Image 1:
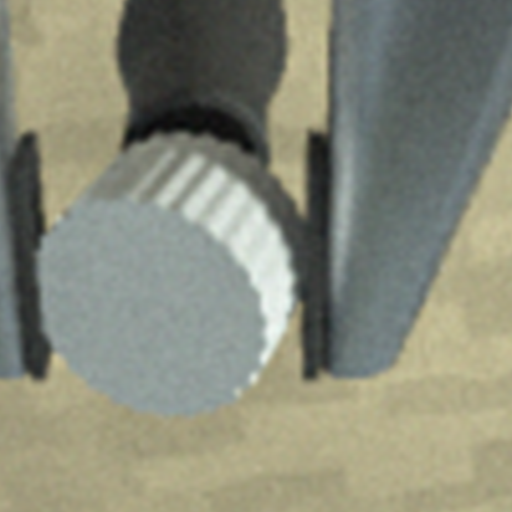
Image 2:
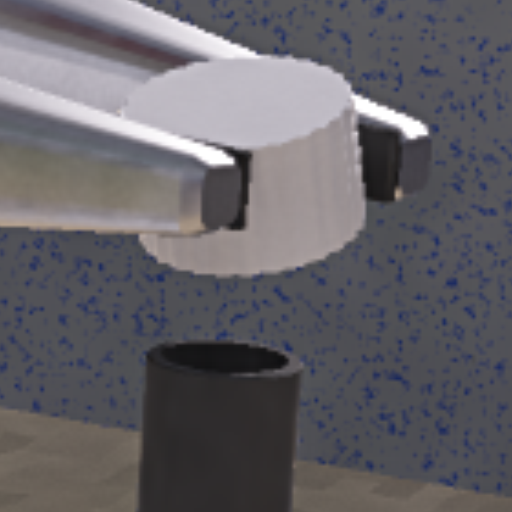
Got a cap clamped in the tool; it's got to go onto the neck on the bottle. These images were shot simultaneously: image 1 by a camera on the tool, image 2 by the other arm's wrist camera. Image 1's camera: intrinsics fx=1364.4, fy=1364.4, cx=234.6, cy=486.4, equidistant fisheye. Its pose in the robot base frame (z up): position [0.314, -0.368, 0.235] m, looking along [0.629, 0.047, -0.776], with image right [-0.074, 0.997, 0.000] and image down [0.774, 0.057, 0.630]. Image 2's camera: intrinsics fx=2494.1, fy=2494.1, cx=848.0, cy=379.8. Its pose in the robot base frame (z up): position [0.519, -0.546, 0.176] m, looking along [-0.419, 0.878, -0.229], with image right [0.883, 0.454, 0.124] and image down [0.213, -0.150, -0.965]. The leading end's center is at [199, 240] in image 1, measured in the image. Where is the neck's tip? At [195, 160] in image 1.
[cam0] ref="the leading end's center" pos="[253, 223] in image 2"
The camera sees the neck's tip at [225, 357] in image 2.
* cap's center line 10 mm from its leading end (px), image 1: [156, 298]
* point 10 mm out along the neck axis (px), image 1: [192, 208]
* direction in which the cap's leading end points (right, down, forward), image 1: [0.33, -0.61, 0.73]
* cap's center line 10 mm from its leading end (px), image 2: [240, 124]
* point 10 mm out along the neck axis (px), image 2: [232, 252]
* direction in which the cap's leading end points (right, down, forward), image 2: [0.00, 0.86, 0.52]
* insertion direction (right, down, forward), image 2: [-0.12, 0.97, 0.23]
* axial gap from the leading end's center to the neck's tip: 13 mm
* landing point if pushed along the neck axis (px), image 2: [244, 359]
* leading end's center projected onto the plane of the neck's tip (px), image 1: [202, 175]
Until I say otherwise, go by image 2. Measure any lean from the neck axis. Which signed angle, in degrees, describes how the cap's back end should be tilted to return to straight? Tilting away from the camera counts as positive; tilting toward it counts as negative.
+16°
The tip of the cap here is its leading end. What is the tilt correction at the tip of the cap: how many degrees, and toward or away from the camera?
16° toward the camera
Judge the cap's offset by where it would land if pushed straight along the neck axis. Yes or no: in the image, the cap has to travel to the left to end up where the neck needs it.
Yes
